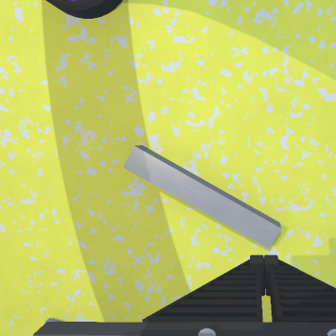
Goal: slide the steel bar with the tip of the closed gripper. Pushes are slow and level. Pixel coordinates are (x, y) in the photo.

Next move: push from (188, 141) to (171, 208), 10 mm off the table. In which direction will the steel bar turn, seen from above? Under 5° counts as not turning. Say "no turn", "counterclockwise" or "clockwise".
counterclockwise

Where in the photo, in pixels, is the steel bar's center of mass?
(205, 196)

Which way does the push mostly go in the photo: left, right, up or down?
down
